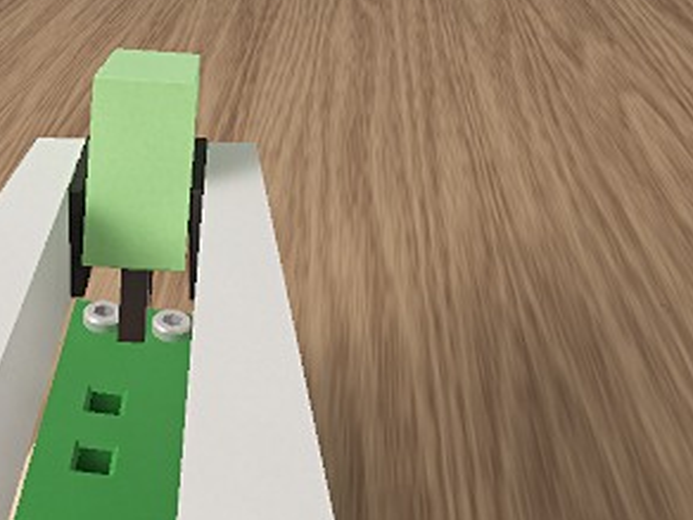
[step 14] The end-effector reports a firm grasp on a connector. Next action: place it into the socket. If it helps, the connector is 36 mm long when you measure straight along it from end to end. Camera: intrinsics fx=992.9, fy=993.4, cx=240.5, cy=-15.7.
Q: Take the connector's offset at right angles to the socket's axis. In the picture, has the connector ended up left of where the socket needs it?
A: No

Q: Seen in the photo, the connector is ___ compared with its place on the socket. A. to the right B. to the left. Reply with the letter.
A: A

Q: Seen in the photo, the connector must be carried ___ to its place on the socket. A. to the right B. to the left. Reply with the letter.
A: B

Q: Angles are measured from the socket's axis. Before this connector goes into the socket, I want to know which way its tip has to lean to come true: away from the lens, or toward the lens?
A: Away from the lens

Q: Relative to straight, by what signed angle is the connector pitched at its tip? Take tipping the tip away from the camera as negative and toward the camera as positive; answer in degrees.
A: +11.0°

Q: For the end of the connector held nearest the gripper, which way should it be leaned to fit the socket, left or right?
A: right

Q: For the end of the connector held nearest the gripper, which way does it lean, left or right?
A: left

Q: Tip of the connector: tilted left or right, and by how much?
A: Right by 3.9°
